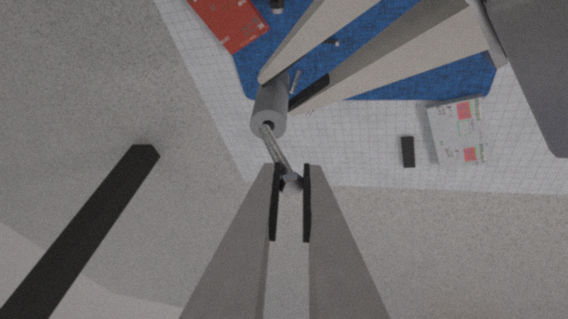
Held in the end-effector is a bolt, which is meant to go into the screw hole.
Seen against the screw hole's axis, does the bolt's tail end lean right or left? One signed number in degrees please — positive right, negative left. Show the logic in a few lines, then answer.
Tip at (264, 129)
30 mm back along its center line: (282, 166)
If it were straight, that would be at (257, 168)
The difference has a component of 24.5 px right
At about 2.34 px/mm, that's 24.5 / 2.34 = 10.5 mm
Its tail end leans asin(10.5 / 30) = 20° that way, so its tip points left
Answer: 20

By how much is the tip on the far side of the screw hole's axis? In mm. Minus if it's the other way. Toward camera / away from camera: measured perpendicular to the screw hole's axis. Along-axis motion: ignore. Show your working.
Tip at (264, 129), screw hole at (268, 126)
Gap along the axis ≈ 8.8 mm
Pushed straight in, it lands at (265, 119)
Its miss has a component of 5.9 px toward the camera
Scale that way ≈ 1.6 px/mm
Offset = 5.9 / 1.6 = 3.7 mm
Answer: -3.7

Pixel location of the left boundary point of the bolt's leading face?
(258, 129)

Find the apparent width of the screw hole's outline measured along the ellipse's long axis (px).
13

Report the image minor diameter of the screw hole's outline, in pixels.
11

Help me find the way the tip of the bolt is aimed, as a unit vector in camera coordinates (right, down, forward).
[-0.31, -0.61, 0.73]

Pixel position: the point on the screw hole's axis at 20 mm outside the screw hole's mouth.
(264, 148)
